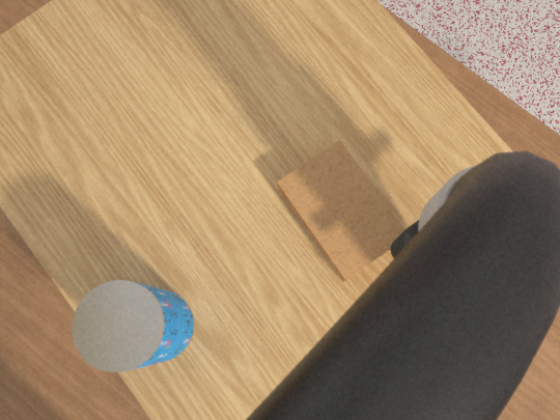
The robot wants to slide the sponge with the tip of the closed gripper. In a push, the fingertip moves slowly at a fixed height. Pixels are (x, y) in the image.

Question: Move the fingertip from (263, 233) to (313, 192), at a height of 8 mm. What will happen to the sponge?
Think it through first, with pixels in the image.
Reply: In the image, it goes mostly right.
The center of mass is at (341, 211).
The push's line passes above the center of mass.
Pushing right, above the center of mass, turns it clockwise.
Answer: It slides, and turns clockwise by about 30° (seen from above).
